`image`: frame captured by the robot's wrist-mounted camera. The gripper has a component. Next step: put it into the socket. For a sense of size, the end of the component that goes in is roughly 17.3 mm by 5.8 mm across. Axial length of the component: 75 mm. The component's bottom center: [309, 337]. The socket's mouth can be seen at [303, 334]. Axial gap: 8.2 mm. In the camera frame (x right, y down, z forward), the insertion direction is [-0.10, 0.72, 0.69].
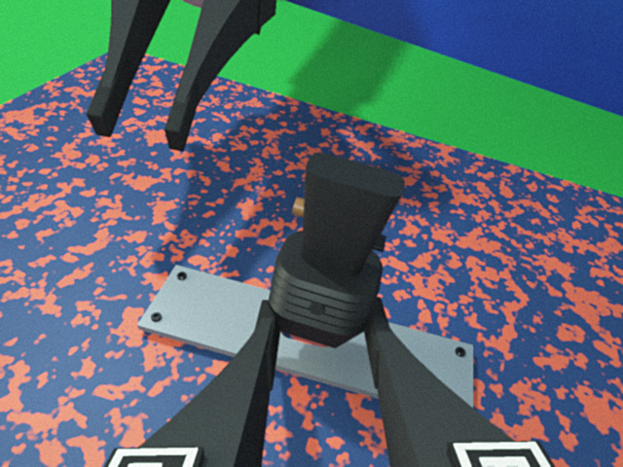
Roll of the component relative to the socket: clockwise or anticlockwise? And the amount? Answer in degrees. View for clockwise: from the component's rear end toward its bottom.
0°
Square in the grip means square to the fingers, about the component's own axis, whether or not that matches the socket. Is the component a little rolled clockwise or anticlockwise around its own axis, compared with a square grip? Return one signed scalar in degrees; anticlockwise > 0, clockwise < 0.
-13
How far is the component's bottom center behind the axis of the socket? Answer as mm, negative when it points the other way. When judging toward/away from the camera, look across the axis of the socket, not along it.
-7
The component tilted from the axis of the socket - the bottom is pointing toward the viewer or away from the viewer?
Toward
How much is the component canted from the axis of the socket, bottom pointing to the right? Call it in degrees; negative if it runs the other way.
-4
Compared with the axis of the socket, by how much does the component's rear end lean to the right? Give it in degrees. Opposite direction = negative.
4
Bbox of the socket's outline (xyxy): [280, 322, 326, 346]
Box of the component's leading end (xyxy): [289, 328, 330, 347]
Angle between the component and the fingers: 71°
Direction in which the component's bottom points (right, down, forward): [-0.18, 0.78, 0.60]
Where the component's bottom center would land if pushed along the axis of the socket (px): [307, 349]
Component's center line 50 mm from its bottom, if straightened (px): [325, 249]
